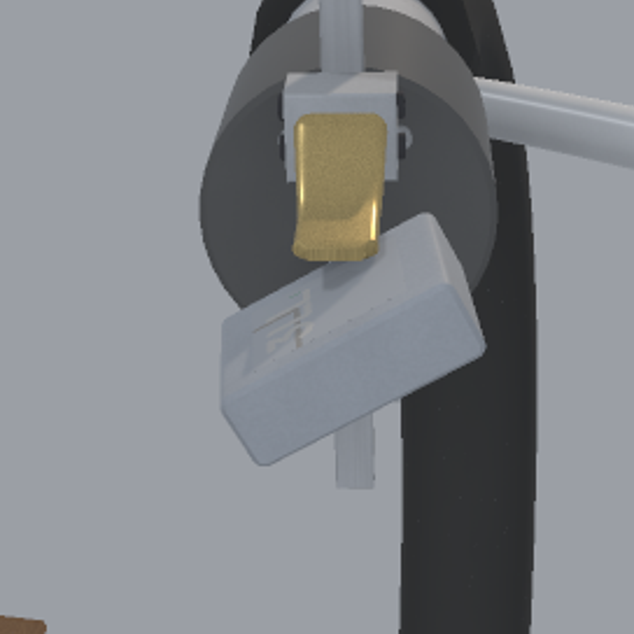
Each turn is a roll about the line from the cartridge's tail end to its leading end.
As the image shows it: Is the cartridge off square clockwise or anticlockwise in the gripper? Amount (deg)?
Anticlockwise, 27.1 deg
